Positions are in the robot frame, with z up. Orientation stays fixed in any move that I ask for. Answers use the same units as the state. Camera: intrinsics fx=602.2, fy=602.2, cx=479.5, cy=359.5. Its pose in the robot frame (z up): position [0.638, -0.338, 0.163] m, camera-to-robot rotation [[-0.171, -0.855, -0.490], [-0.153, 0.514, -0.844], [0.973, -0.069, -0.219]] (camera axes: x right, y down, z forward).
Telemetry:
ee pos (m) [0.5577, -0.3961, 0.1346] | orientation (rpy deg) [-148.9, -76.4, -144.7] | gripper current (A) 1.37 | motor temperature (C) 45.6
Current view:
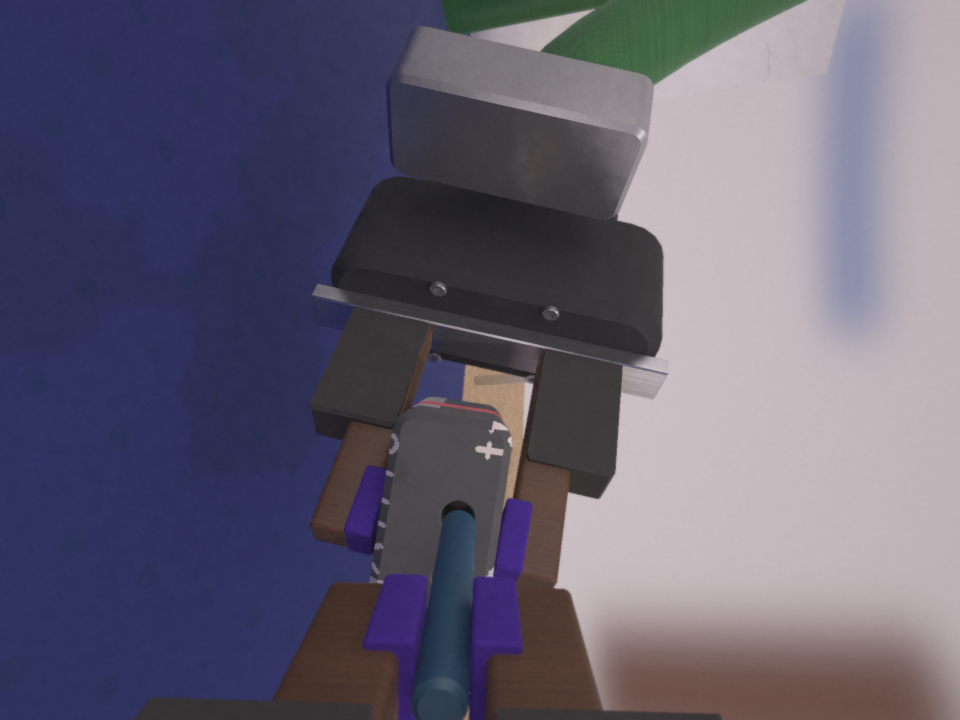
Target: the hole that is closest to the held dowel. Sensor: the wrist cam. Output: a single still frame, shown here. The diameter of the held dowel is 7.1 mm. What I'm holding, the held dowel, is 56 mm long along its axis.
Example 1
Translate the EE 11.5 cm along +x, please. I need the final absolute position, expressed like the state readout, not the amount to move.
[0.6727, -0.3961, 0.1346]
